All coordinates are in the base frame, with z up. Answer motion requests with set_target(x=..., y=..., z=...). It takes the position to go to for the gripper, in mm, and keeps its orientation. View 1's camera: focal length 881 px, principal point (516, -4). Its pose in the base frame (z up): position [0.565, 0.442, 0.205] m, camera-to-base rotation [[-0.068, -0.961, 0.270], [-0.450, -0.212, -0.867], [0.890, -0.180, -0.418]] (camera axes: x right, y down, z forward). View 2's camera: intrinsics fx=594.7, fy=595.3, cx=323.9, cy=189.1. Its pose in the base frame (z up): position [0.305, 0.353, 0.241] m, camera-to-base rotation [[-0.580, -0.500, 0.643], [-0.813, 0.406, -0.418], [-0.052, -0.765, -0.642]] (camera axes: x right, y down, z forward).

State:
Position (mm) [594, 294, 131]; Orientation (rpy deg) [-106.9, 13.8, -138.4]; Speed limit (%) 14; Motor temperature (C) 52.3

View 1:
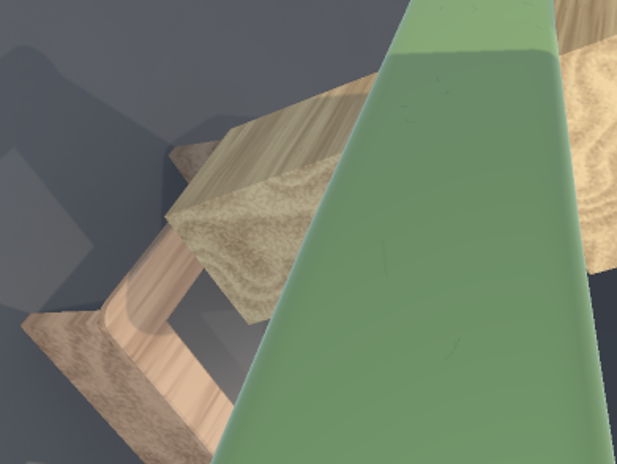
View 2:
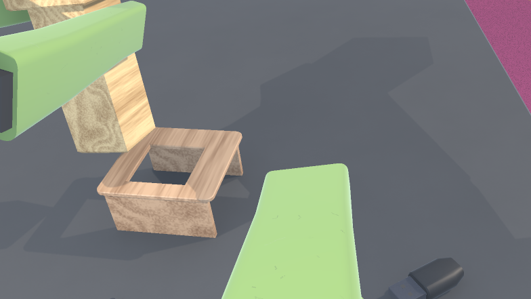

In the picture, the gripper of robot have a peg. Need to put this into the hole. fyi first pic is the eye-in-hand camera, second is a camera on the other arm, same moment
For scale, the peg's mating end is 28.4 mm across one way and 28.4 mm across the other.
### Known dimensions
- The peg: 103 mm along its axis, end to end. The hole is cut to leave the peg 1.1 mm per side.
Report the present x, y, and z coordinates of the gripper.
[594, 294, 131]
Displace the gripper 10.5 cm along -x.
set_target(x=489, y=294, z=131)
